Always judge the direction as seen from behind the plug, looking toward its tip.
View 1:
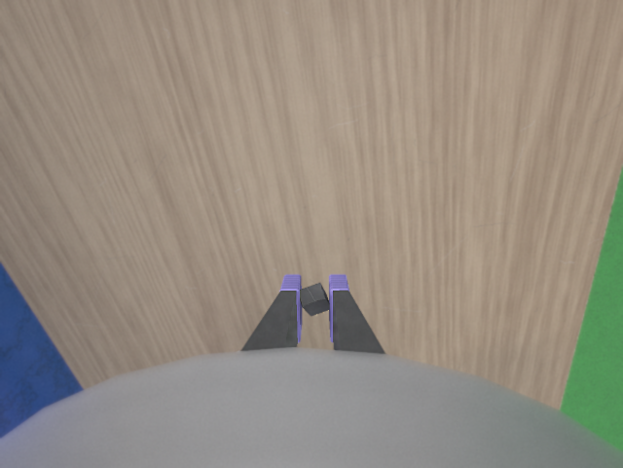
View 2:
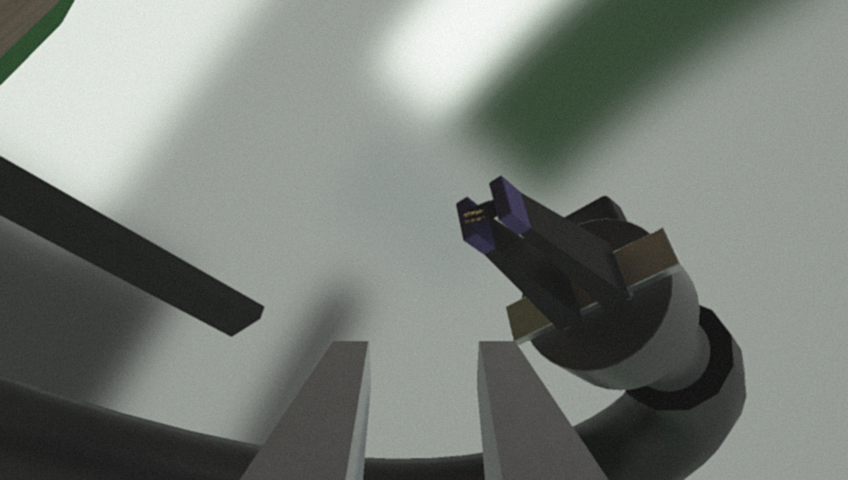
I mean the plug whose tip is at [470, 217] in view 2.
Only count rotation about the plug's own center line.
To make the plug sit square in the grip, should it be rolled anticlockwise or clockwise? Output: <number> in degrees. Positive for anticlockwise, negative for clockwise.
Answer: -18
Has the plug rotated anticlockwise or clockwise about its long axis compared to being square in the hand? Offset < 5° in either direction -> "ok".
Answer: Anticlockwise
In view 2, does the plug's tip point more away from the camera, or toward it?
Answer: Toward
